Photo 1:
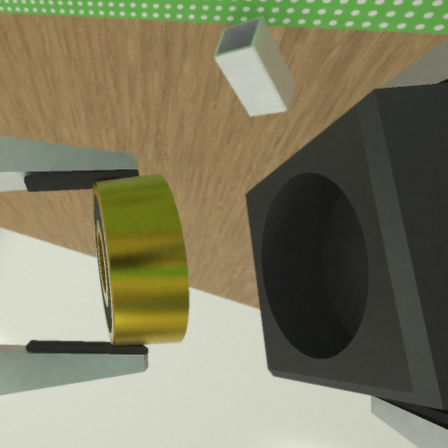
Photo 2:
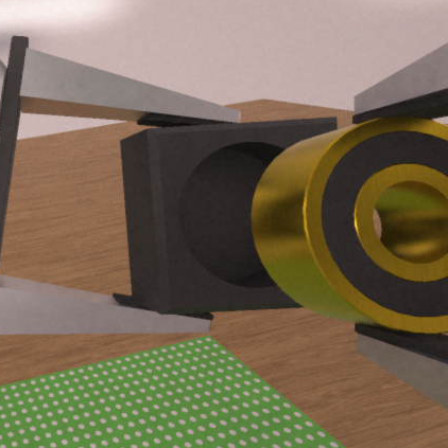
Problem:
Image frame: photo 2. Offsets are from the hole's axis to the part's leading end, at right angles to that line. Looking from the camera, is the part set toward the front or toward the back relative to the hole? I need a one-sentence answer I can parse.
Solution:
It is set toward the back.

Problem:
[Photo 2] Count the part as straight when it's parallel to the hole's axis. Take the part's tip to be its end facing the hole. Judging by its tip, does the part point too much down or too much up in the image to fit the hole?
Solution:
down

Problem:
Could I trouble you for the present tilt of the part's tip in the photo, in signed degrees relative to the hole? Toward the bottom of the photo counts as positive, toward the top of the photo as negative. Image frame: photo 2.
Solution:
+4.3°

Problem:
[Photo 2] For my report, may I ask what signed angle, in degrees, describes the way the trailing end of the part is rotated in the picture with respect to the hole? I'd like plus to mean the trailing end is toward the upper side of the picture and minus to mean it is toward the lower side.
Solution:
+4.3°

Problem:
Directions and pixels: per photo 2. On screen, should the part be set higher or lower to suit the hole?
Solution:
higher

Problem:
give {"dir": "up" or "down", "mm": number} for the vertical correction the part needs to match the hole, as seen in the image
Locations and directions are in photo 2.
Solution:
{"dir": "up", "mm": 2.4}
